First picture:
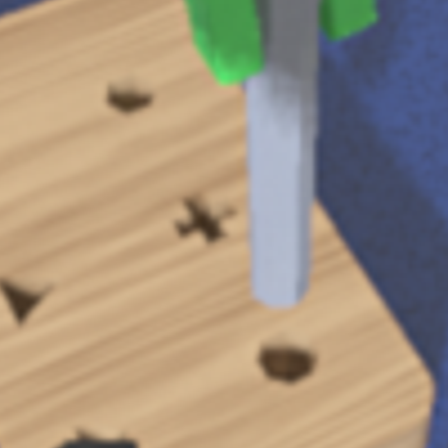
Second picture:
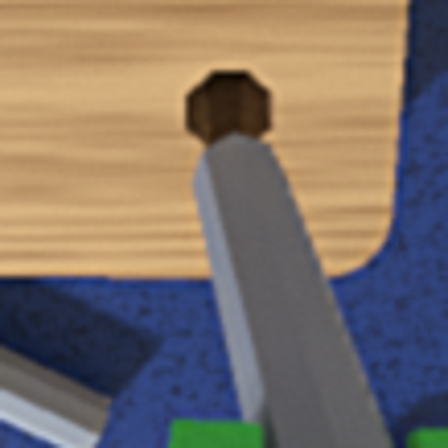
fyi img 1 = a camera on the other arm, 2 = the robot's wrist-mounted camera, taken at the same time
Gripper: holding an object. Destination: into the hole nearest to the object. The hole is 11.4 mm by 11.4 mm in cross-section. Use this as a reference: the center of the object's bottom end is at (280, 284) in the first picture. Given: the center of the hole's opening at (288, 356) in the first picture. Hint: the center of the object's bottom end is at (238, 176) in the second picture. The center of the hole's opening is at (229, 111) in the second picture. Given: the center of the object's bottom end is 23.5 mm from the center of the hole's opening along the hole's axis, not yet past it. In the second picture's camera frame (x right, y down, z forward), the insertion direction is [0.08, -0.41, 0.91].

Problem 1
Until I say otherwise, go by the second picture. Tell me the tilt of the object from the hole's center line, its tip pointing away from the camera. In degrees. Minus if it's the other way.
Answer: 2
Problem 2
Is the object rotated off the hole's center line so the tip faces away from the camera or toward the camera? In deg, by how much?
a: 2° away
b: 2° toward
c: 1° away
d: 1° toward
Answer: a
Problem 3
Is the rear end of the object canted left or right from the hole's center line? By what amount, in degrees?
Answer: Right, 4°
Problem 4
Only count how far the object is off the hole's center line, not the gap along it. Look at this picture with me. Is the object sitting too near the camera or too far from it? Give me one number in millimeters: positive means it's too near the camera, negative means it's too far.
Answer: +1.5 mm
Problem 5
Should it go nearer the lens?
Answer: No
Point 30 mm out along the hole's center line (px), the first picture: (282, 271)
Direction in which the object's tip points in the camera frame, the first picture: [-0.05, 0.56, 0.83]
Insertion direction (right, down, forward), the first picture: [-0.02, 0.49, 0.87]
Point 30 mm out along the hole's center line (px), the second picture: (240, 213)
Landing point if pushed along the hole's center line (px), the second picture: (229, 100)
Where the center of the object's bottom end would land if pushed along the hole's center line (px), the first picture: (284, 350)
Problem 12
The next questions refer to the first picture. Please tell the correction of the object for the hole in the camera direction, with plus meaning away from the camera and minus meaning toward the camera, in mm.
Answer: -1.4 mm
